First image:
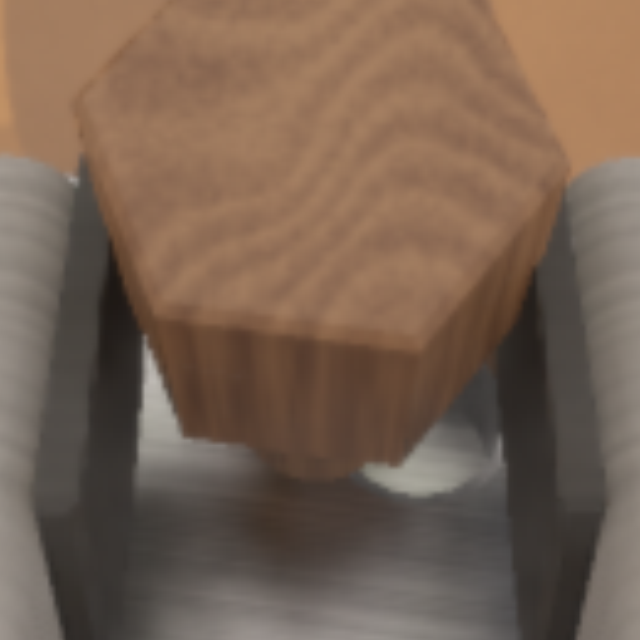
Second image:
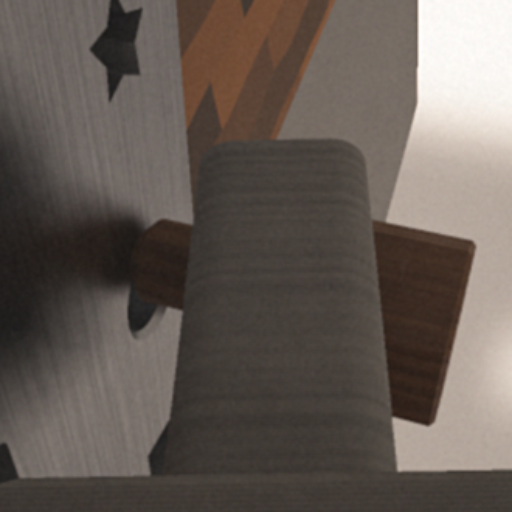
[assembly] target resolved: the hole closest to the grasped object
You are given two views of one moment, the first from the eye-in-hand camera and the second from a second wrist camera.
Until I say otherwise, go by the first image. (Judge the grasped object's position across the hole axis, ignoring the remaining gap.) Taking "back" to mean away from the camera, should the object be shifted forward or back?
back

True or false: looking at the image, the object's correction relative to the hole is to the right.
True

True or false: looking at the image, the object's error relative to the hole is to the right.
False
